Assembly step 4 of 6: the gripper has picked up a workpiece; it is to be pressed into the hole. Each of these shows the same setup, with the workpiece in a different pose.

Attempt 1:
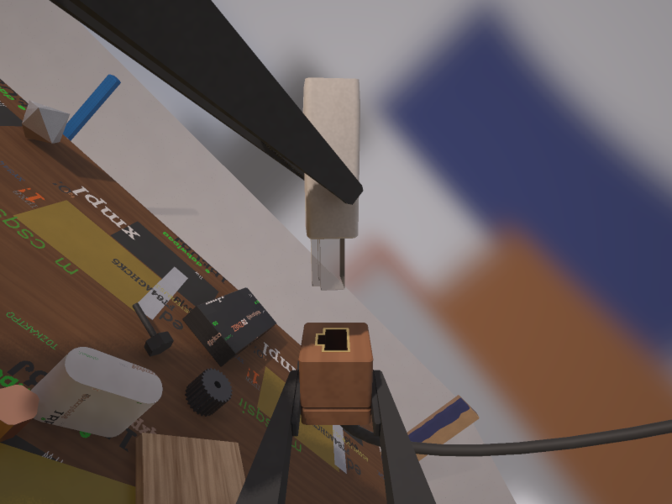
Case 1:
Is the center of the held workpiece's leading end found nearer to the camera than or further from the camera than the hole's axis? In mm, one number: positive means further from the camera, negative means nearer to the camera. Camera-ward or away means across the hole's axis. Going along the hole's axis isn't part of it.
0

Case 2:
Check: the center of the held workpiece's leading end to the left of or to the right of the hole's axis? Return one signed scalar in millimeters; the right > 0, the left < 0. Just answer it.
-2

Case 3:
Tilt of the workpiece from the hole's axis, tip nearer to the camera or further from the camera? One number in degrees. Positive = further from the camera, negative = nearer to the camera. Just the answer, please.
-3
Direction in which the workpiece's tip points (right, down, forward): [0.00, 0.96, 0.27]
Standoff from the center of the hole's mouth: 19 mm

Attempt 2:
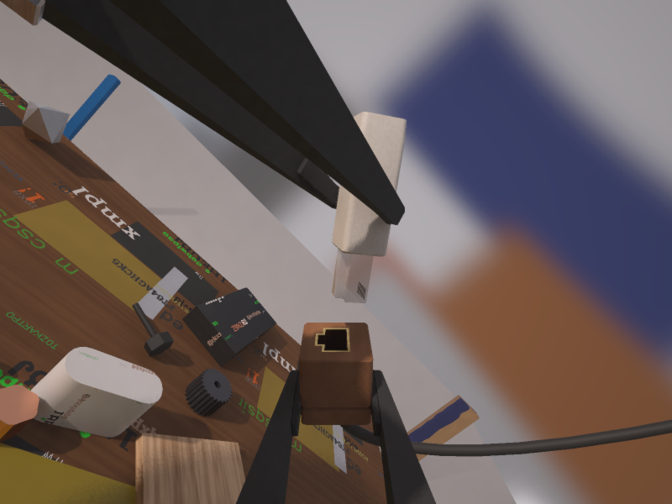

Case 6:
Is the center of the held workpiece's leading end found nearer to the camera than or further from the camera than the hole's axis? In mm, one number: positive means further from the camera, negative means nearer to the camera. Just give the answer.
6

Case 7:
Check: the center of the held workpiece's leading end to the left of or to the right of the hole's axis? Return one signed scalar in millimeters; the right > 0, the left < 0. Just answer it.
4

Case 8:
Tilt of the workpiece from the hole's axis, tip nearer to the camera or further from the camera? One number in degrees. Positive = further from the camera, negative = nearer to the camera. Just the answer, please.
-8
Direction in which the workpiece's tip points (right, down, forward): [-0.14, 0.97, 0.18]
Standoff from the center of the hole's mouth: 12 mm

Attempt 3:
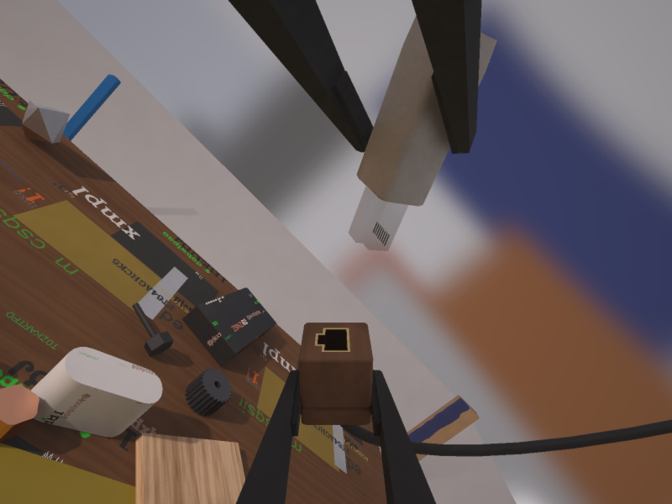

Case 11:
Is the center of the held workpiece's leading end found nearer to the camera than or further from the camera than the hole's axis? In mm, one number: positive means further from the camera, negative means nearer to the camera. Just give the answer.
1

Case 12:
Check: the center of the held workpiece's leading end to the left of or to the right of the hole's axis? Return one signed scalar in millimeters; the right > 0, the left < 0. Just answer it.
9

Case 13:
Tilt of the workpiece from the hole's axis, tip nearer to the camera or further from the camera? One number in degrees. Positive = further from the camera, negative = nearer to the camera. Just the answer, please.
10
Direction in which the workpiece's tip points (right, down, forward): [-0.31, 0.83, 0.47]
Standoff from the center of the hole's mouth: 32 mm

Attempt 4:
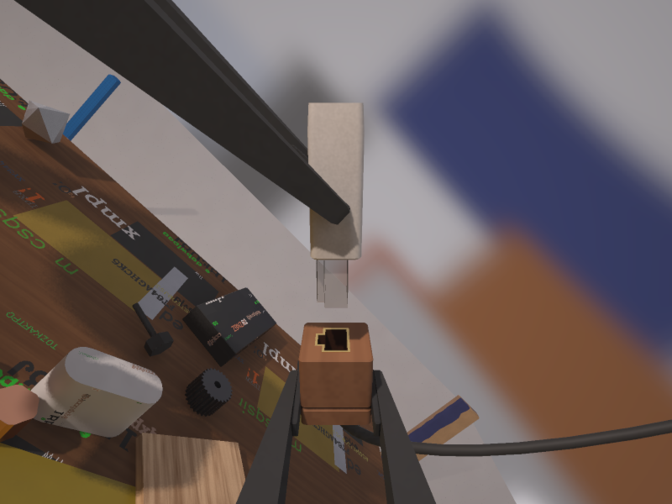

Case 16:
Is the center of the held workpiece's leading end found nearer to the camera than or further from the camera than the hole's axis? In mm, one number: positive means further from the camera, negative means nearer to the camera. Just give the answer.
0

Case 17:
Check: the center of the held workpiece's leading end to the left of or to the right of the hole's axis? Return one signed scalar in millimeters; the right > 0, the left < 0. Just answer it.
0

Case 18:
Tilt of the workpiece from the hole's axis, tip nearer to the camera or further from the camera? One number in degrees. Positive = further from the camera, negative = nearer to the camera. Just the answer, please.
0
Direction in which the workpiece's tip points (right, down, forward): [0.00, 0.95, 0.32]
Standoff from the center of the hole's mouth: 14 mm

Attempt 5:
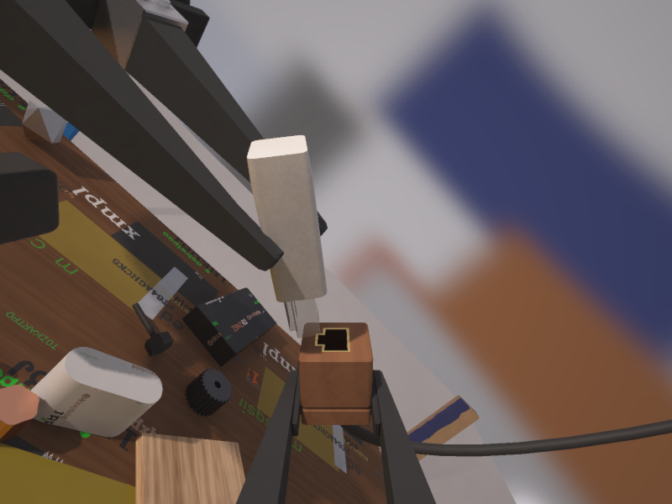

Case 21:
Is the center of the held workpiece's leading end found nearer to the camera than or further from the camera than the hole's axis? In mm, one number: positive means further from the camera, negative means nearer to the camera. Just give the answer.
0

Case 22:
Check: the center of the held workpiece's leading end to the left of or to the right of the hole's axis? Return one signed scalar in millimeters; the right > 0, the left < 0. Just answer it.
-8

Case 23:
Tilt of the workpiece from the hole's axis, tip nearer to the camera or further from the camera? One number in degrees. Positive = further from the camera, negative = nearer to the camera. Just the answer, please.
13
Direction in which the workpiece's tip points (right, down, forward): [0.09, 0.85, 0.52]
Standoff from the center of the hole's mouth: 6 mm

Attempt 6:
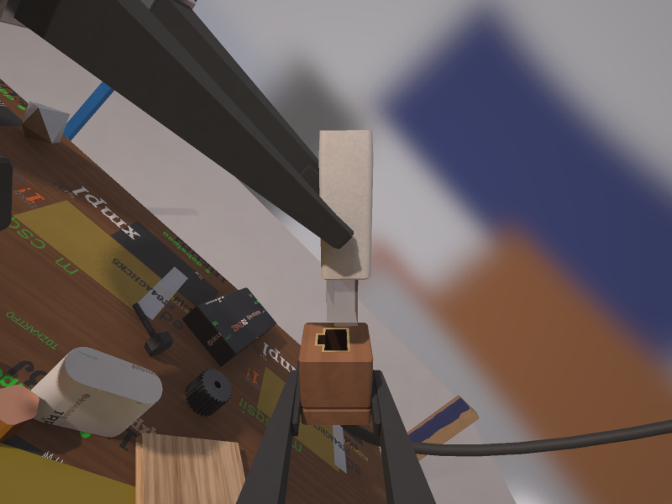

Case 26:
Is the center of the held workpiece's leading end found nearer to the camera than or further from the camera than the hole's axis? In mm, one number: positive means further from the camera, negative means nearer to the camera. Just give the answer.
0

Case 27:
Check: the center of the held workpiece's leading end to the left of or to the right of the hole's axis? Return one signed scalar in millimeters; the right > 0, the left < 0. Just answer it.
3

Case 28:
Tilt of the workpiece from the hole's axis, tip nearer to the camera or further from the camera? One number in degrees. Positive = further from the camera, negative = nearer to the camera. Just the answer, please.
-2
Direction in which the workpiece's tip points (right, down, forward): [0.01, 0.96, 0.29]
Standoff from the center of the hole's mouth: 8 mm

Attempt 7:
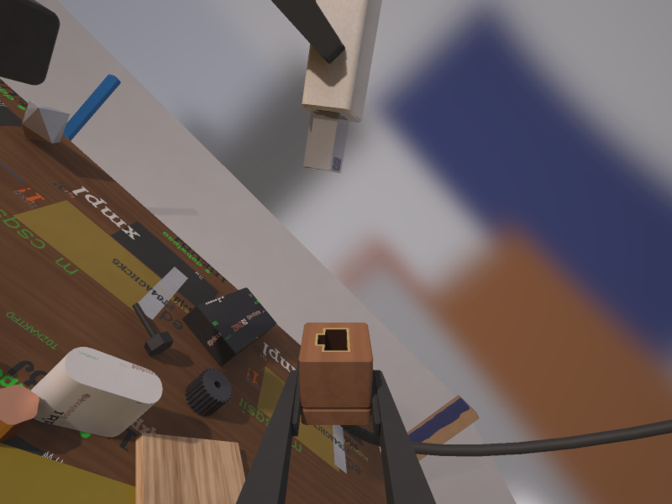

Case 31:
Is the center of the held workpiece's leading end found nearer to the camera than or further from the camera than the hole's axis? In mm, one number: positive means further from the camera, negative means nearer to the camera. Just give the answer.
7

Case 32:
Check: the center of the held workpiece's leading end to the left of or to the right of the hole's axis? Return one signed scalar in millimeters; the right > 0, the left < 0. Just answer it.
-3

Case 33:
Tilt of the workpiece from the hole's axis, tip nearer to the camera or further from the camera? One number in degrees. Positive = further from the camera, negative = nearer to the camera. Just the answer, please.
-7
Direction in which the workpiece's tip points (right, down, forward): [-0.16, 0.97, 0.20]
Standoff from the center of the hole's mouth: 50 mm

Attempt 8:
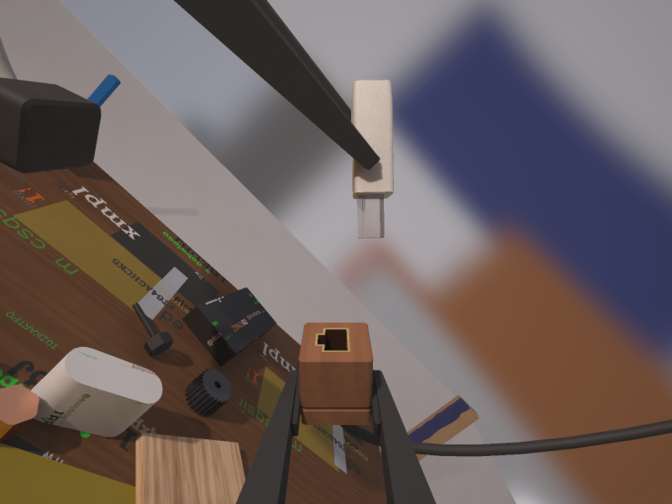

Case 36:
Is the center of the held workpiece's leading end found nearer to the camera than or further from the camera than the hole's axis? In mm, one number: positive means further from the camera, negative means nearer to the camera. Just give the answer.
30

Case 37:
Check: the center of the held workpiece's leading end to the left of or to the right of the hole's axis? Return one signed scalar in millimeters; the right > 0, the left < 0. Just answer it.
12

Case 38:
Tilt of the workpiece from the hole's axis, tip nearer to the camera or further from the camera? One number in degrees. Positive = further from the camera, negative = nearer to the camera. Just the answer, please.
-17
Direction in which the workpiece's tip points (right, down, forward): [0.02, 1.00, 0.03]
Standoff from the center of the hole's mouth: 24 mm
